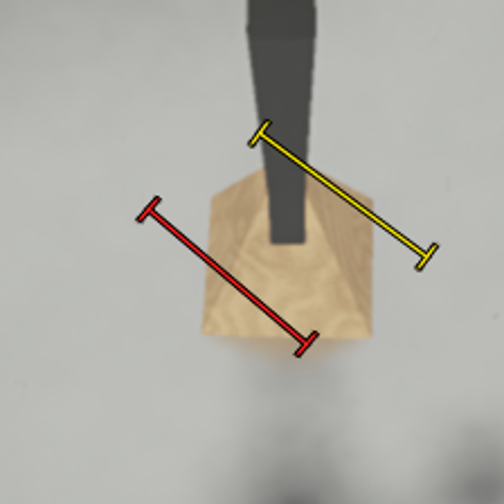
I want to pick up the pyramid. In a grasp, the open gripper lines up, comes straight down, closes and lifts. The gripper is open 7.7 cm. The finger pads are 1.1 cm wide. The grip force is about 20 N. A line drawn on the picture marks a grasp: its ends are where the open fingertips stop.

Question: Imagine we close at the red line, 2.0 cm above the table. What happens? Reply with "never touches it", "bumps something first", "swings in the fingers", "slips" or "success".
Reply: slips
